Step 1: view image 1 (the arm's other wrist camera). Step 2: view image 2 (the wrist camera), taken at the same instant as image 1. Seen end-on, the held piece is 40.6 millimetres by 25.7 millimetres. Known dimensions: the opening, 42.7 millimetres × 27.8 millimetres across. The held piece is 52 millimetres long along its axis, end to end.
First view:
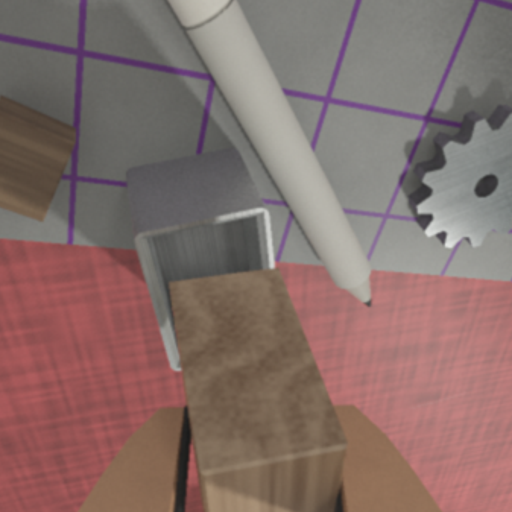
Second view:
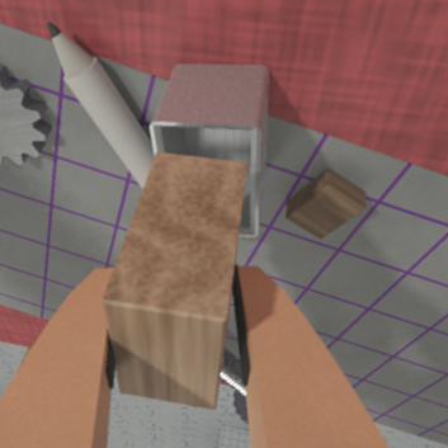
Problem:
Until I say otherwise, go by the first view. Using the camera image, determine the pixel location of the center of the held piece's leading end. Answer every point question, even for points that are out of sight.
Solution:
x=227, y=335
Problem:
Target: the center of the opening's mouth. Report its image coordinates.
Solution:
x=216, y=297
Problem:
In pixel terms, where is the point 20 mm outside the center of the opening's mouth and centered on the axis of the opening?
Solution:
x=230, y=346
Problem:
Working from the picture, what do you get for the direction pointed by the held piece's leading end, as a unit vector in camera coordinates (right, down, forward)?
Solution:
[-0.22, -0.67, 0.71]
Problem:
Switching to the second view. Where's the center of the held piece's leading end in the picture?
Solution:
x=199, y=208
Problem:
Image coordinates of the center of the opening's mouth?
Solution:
x=208, y=184
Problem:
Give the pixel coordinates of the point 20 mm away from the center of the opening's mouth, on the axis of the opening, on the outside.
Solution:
x=197, y=228
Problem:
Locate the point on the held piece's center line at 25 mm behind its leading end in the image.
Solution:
x=185, y=271
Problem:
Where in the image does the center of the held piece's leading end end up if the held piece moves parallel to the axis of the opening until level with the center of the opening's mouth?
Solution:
x=206, y=179
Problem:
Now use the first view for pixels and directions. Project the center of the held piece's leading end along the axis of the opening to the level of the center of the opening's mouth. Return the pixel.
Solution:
x=218, y=303
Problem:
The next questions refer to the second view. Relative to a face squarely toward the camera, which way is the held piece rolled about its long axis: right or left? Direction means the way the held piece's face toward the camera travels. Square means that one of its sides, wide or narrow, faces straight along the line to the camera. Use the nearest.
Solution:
Left
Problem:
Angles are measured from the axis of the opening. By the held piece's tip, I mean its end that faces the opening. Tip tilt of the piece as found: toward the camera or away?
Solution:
As found, the tip is tilted 2° away from the camera.
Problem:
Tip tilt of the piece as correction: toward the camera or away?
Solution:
As correction, the tip should be tilted 2° toward the camera.
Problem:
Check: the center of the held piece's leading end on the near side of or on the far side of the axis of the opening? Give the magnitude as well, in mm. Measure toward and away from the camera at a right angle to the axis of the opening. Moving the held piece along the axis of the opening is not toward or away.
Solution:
2.1 mm to the near side
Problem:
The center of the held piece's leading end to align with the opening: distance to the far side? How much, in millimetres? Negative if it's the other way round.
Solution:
2.1
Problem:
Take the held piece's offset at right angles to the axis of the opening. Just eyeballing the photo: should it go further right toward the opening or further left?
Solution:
It should go further right.
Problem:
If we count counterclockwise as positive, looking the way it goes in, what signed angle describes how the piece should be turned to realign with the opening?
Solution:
5°
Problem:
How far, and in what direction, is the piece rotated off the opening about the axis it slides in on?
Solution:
5 degrees clockwise
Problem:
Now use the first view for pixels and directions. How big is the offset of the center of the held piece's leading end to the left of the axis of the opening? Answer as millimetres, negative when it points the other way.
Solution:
-0.1
